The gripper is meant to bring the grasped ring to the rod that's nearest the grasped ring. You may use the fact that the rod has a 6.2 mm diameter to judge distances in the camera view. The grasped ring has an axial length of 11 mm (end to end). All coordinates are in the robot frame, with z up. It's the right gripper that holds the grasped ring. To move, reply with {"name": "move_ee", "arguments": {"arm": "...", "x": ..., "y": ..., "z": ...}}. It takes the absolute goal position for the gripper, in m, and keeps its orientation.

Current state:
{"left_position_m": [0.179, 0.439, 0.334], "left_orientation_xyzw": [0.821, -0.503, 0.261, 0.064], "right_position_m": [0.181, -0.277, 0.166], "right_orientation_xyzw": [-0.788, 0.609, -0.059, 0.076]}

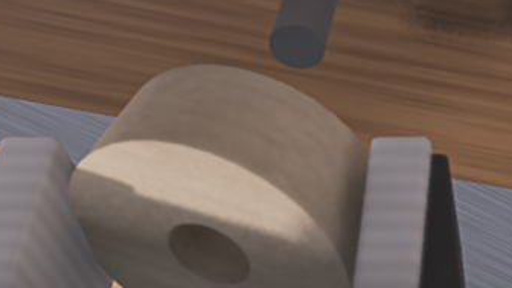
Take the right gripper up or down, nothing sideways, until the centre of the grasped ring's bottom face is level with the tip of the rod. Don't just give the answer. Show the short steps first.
Now at [0.181, -0.277, 0.166]
Move by [0.000, 0.000, -0.020]
x: 0.181 + 0.000 = 0.181
y: -0.277 + 0.000 = -0.277
z: 0.166 - 0.020 = 0.146
Answer: {"name": "move_ee", "arguments": {"arm": "right", "x": 0.181, "y": -0.277, "z": 0.146}}
